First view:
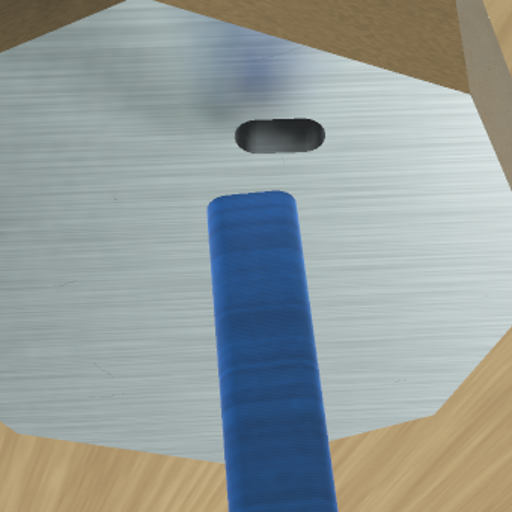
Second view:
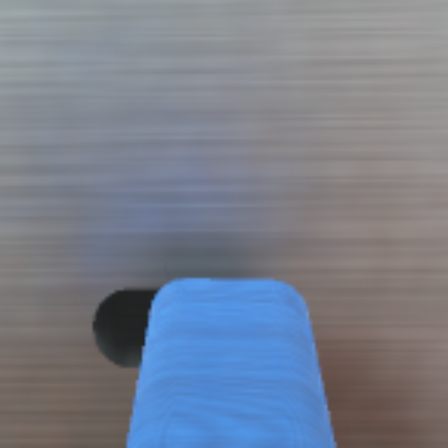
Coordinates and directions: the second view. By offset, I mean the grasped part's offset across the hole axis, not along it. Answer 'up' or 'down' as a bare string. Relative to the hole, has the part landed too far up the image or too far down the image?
up
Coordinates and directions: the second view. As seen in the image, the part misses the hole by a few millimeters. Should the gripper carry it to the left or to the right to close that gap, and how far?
To the left, 2.7 mm
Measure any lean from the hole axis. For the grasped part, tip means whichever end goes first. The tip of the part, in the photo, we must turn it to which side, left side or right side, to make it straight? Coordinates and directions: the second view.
left
